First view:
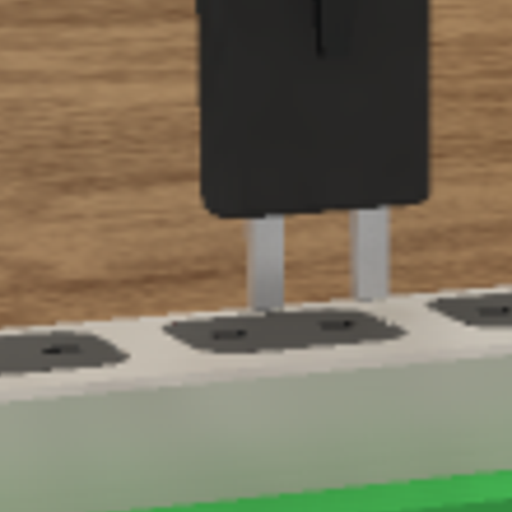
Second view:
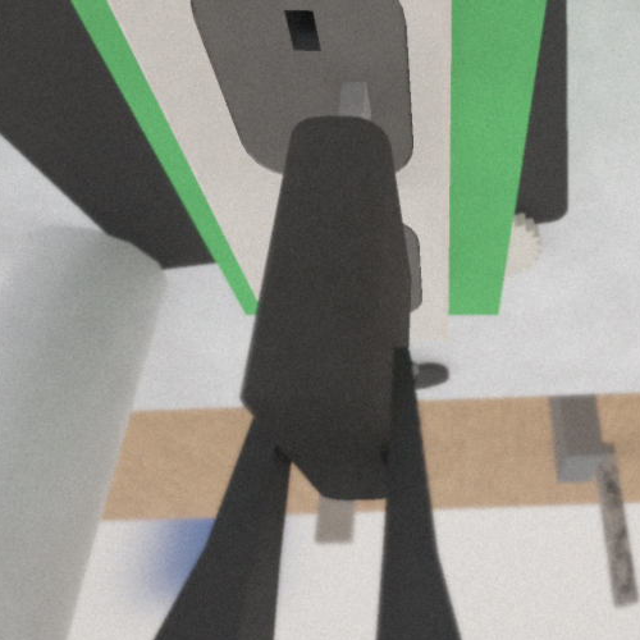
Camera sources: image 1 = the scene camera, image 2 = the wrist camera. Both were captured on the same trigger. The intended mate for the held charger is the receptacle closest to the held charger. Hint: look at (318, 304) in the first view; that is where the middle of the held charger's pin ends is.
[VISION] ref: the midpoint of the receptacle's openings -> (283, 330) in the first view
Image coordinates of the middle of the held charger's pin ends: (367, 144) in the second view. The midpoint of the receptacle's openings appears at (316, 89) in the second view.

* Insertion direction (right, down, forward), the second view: [-0.03, -0.86, 0.51]
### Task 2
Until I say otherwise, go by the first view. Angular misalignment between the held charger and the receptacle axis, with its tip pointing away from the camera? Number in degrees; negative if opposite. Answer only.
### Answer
0
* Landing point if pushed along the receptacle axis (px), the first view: (318, 318)
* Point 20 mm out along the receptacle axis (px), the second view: (302, 167)
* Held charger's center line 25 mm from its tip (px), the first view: (316, 174)
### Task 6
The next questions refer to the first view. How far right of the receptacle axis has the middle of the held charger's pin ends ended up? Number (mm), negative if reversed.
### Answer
6.7
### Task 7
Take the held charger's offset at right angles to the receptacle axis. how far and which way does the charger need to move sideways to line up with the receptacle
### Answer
6.7 mm left
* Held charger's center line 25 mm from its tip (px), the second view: (358, 243)
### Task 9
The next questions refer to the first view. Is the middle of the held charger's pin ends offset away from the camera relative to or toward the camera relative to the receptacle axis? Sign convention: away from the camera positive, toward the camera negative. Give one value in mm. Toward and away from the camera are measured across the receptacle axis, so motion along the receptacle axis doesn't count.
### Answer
11.4
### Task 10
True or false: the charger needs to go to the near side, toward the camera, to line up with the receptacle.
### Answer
True
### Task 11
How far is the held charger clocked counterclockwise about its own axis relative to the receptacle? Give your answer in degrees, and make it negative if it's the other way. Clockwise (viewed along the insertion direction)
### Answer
2
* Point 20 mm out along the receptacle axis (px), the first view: (282, 224)
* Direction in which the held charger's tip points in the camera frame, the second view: [-0.03, -0.86, 0.51]
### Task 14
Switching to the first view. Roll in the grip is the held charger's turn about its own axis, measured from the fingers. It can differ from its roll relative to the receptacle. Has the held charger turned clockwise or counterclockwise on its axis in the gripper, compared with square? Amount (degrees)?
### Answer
0°
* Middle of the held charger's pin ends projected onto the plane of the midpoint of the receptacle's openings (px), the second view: (368, 135)
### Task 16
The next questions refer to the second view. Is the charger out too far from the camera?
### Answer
Yes
